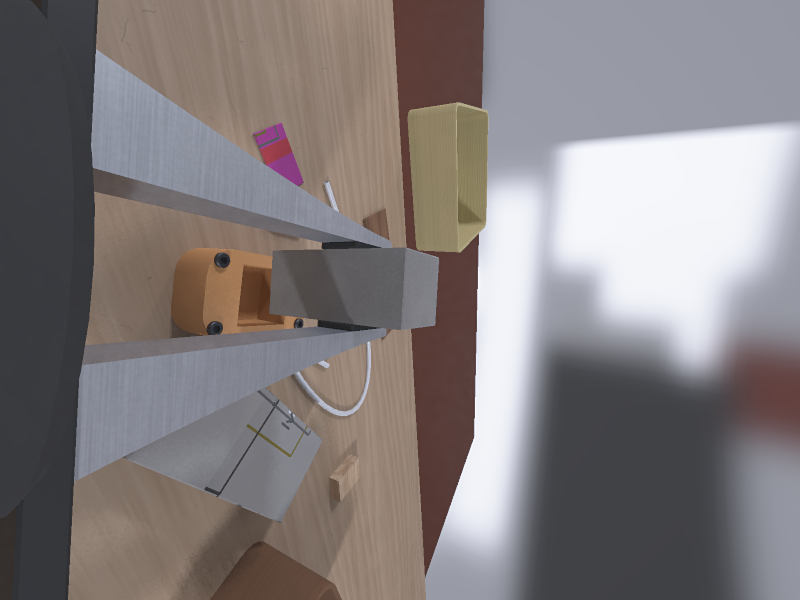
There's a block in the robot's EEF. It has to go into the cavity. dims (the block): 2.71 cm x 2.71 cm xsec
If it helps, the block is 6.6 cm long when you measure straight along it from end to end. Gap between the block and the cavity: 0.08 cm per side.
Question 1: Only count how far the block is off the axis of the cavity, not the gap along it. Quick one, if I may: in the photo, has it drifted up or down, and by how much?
Up, 7.9 mm

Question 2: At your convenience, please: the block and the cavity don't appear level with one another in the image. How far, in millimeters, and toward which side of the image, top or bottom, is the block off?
Toward the top, 7.9 mm

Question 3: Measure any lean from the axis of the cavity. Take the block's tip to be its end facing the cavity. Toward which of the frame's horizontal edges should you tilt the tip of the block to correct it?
Toward the top edge

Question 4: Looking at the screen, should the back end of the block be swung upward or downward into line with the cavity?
downward

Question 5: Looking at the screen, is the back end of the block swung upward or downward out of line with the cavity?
upward

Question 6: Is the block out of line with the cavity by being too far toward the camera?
Yes

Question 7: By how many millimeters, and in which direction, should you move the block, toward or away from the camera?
1.8 mm away from the camera

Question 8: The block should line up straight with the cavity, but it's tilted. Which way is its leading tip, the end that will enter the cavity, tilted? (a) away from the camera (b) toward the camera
a

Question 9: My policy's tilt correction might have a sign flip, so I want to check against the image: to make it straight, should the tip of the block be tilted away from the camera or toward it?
The tip should be tilted toward the camera.
